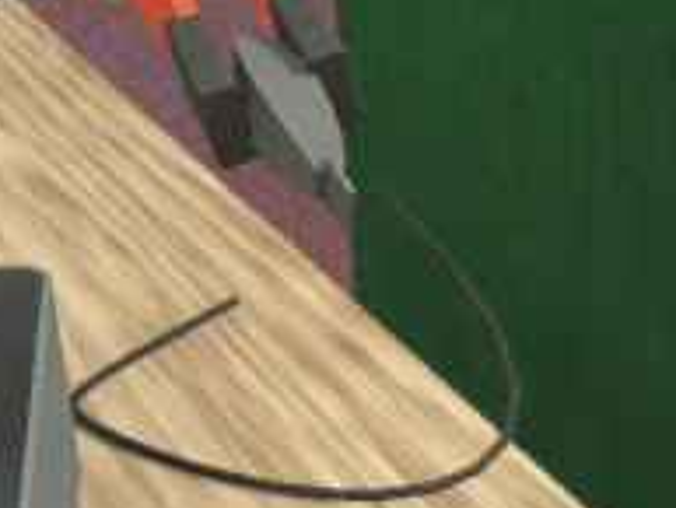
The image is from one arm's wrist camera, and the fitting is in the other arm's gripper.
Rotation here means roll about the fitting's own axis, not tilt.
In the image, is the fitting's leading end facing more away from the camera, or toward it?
Toward
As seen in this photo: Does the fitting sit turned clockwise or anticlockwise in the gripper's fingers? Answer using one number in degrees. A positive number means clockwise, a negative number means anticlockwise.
15
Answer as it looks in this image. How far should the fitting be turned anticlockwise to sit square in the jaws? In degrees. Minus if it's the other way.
15
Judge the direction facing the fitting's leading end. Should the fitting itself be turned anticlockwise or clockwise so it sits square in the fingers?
Anticlockwise
